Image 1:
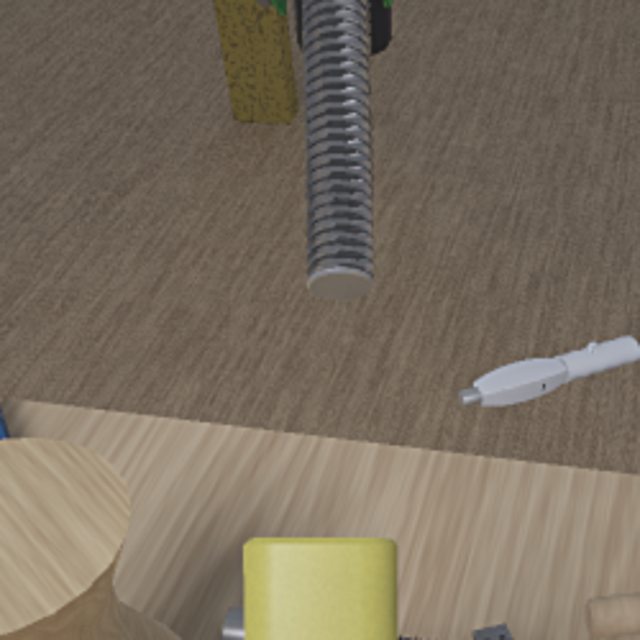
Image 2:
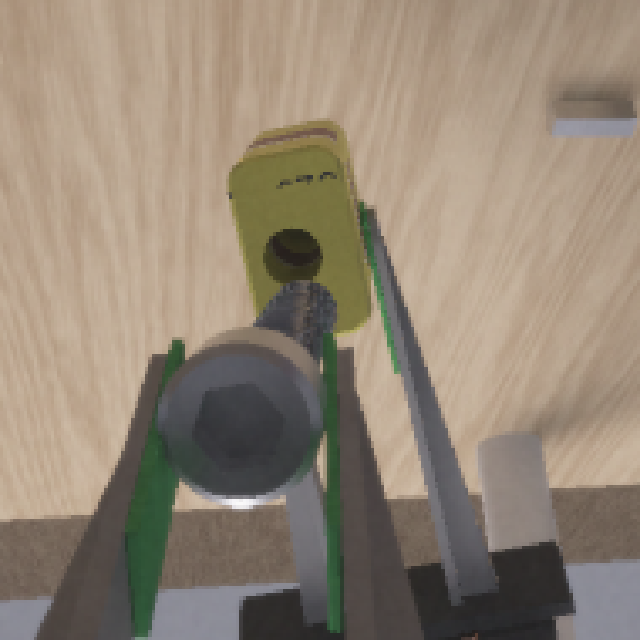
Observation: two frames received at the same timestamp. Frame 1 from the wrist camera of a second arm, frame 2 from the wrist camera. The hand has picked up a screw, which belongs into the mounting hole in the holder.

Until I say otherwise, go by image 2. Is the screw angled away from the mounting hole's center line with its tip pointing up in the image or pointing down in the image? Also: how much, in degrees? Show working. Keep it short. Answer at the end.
Tip at [304, 312]
50 mm back along its center line: [269, 372]
If it were straight, that would be at [285, 408]
The difference has a component of 34.7 px up in the image
At about 7.21 px/mm, that's 34.7 / 7.21 = 4.8 mm
Its tail end leans asin(4.8 / 50) = 6° that way, so its tip points down in the image
Answer: Down, 6 degrees
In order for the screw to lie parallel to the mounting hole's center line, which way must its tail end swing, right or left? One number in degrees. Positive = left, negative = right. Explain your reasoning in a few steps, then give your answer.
Tip at [304, 312]
50 mm back along its center line: [269, 372]
If it were straight, that would be at [285, 408]
The difference has a component of 16.3 px left
At about 7.48 px/mm, that's 16.3 / 7.48 = 2.2 mm
Its tail end leans asin(2.2 / 50) = 3° that way, so its tip points right
Answer: -3
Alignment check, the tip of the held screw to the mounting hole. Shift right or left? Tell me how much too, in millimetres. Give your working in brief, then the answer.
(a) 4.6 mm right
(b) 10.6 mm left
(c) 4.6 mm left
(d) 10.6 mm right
Tip at [304, 312], mounting hole at [292, 257]
Gap along the axis ≈ 43.4 mm
Pushed straight in, it lands at [314, 259]
Its miss has a component of 22.0 px right
Scale that way ≈ 4.8 px/mm
Offset = 22.0 / 4.8 = 4.6 mm
Answer: c
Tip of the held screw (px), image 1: [341, 287]
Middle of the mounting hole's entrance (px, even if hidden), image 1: [316, 543]
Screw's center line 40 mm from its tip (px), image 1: [336, 63]
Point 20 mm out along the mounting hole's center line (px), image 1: [315, 426]
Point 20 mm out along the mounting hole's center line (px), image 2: [286, 279]
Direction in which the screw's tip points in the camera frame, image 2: [0.07, -0.06, 1.00]
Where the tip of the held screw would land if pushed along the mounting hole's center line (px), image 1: [341, 542]
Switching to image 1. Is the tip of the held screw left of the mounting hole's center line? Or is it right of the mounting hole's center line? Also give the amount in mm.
Right, 4.3 mm
